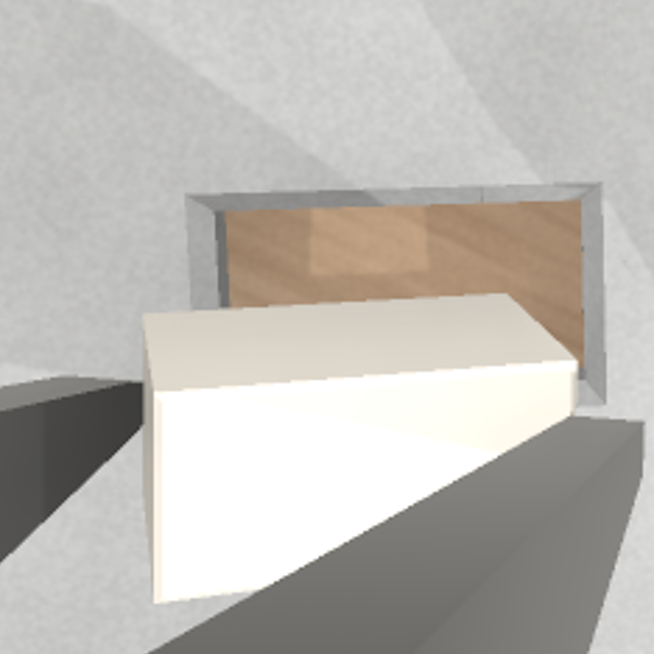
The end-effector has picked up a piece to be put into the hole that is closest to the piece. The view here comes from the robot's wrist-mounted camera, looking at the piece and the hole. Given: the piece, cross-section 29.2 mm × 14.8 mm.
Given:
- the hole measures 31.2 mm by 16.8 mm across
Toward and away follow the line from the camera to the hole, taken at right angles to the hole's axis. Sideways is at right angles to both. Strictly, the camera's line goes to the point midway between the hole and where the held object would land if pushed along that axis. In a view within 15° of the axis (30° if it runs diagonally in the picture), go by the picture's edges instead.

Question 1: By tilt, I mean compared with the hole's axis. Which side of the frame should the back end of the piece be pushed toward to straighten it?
Left
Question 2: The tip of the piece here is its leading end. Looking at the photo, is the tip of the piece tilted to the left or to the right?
To the left.
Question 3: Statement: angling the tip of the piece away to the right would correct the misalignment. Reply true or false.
true
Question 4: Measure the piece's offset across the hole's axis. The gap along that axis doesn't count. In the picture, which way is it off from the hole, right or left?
left
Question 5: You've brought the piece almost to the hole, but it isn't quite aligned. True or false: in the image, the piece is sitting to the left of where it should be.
True
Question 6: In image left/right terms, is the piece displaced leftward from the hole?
Yes
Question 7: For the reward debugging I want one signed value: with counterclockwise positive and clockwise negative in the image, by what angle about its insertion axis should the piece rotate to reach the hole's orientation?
3°
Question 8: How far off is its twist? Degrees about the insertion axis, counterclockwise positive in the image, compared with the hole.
-3
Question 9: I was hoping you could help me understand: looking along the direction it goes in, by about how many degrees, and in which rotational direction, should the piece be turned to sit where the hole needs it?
3° counterclockwise
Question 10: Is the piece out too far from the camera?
Yes
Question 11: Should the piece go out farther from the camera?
No
